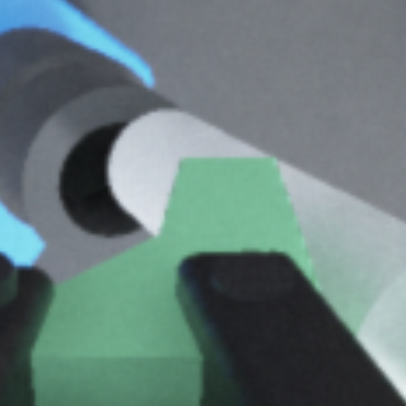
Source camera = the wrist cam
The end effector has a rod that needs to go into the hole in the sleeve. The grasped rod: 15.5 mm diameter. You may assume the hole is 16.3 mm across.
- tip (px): [163, 165]
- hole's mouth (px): [116, 181]
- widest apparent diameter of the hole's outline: 120 px
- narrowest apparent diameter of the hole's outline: 108 px
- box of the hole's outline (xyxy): [58, 122, 172, 236]
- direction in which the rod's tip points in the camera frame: [-0.37, -0.09, 0.92]
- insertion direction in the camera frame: [-0.37, -0.09, 0.92]
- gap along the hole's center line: 1 mm
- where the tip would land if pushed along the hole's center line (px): [160, 163]
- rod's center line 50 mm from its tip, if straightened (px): [390, 317]

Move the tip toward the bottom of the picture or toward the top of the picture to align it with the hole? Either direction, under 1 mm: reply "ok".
down

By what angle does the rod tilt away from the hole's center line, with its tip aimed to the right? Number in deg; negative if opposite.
0.0
